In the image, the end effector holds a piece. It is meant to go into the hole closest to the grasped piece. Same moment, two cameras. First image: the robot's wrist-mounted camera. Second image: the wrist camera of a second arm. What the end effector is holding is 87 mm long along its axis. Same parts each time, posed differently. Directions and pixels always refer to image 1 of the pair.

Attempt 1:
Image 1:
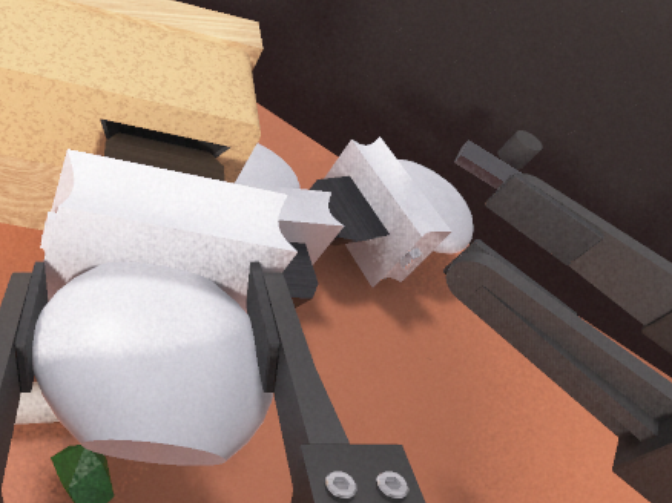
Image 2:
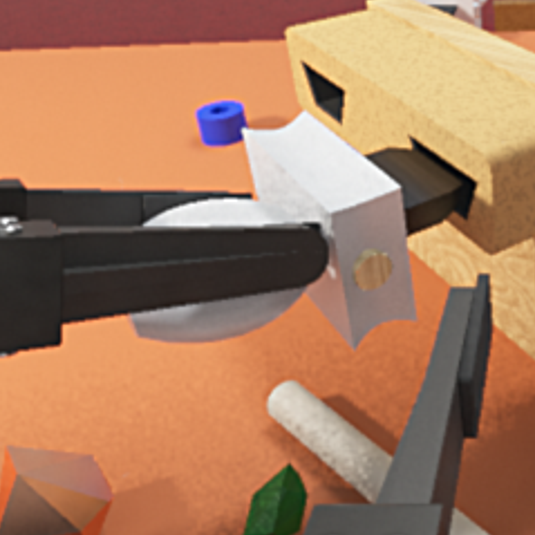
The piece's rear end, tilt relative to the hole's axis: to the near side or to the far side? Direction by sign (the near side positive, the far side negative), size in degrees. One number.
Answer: 0
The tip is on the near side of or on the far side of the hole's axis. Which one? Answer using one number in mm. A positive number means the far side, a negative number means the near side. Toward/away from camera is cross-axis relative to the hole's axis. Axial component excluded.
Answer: -0.3
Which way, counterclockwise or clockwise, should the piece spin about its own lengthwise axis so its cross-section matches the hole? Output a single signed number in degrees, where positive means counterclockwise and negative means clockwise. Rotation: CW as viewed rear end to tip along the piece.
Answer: 0

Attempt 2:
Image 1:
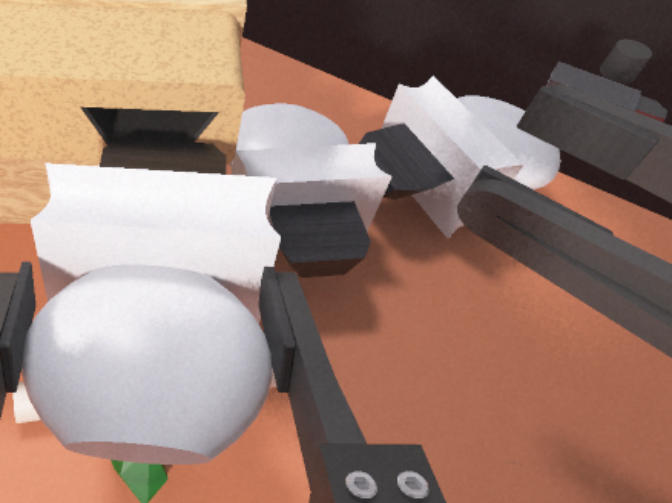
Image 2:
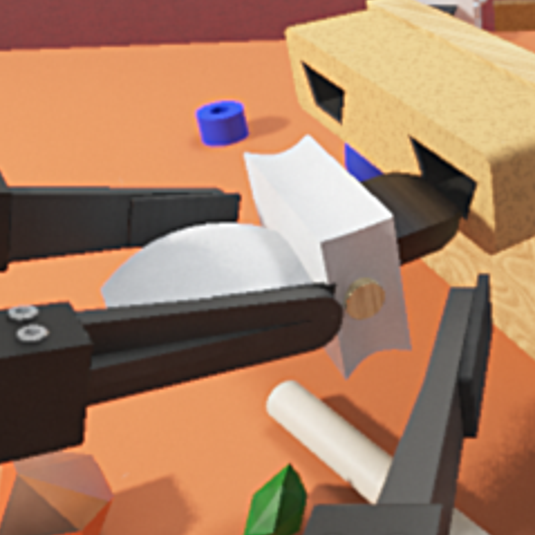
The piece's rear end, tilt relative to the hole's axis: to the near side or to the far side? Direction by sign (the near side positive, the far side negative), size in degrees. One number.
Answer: 0
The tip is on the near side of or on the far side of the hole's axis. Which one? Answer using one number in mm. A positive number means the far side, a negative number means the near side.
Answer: +5.1
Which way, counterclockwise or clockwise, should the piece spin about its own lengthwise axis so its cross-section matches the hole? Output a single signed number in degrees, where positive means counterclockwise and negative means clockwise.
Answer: -1
